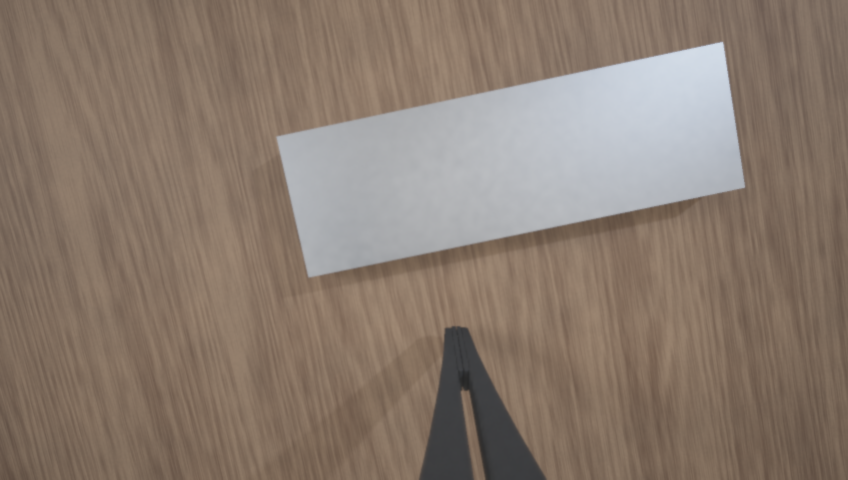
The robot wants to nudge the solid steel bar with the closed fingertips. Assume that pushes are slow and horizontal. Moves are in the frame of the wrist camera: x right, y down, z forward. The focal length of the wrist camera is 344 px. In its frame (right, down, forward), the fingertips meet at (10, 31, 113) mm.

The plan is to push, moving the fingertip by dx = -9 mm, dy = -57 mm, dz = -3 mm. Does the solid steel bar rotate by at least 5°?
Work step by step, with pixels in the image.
The push goes from (455, 334) to (428, 158).
In the image, it goes mostly up.
The center of mass is at (506, 165).
The push's line passes left of the center of mass.
Pushing up, left of the center of mass, turns it clockwise.
Answer: Yes.

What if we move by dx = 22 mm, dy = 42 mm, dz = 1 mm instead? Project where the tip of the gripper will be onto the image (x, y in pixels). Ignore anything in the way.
(522, 460)

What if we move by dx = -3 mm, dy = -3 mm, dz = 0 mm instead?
(445, 324)

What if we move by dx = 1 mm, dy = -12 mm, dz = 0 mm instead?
(458, 298)

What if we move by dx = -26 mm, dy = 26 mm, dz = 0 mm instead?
(376, 413)

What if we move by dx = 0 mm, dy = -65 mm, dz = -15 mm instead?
(460, 119)

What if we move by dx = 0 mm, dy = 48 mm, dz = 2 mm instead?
(455, 477)
